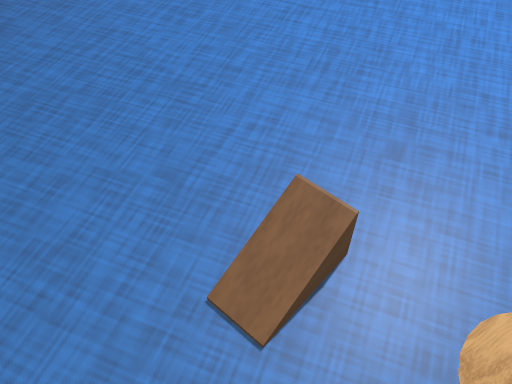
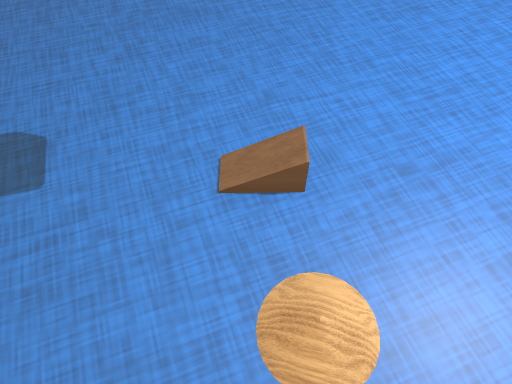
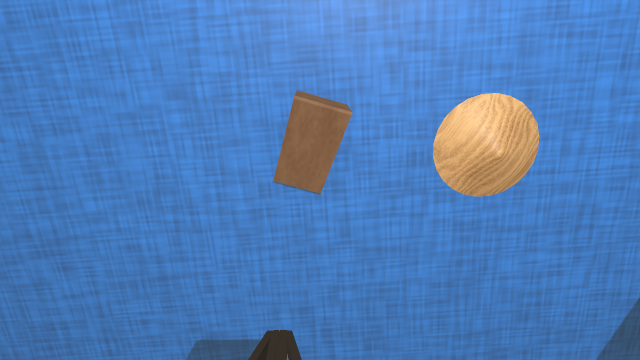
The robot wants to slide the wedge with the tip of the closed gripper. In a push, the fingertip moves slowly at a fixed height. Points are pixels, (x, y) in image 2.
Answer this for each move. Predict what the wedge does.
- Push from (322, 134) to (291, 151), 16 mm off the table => It slides along with almost no turn.
